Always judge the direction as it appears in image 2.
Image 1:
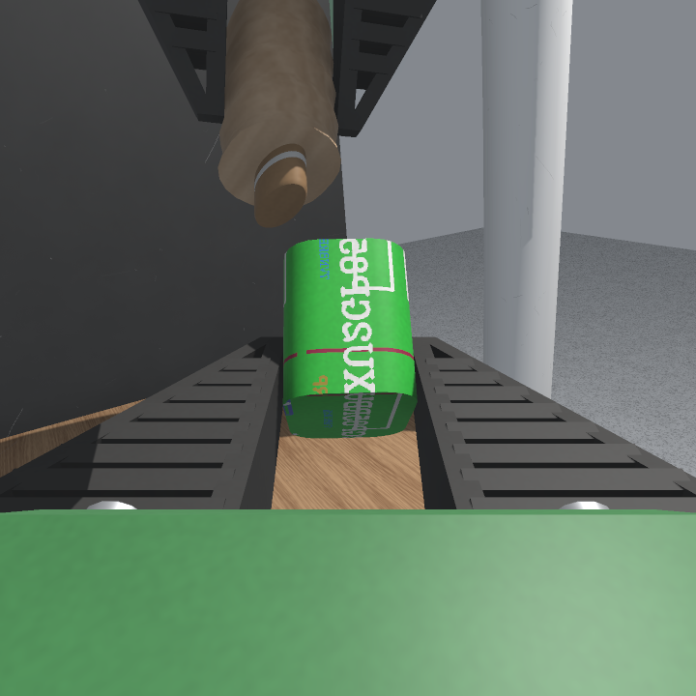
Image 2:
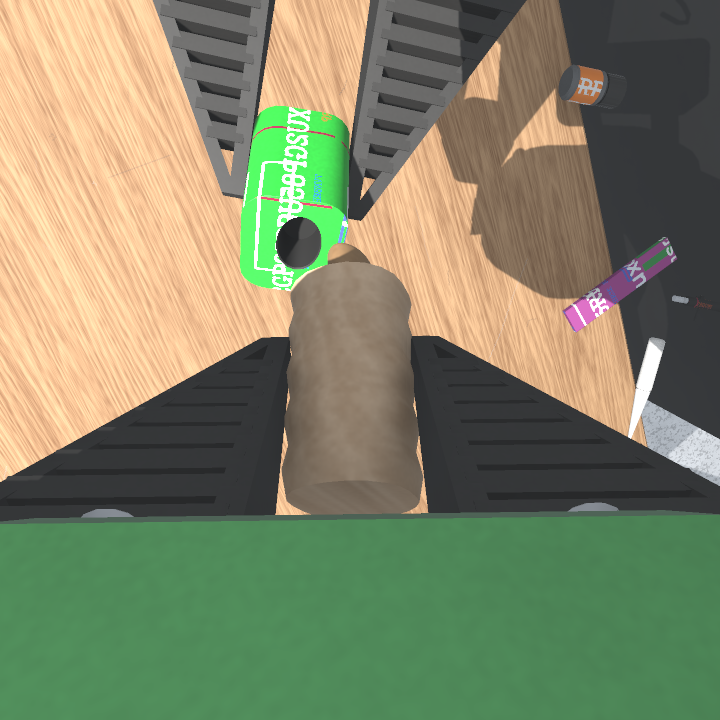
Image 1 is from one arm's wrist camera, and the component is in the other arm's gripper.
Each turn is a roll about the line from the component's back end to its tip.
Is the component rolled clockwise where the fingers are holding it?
No
